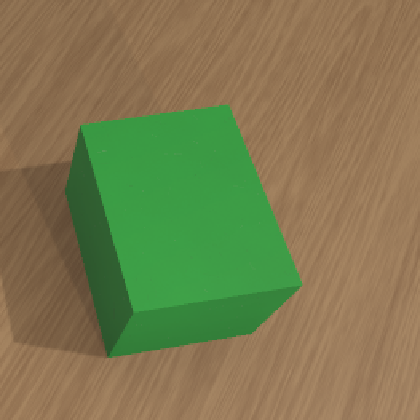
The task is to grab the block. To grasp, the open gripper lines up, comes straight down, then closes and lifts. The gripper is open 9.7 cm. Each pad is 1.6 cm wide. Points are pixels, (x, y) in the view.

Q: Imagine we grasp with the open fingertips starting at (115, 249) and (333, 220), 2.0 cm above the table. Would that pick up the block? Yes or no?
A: No
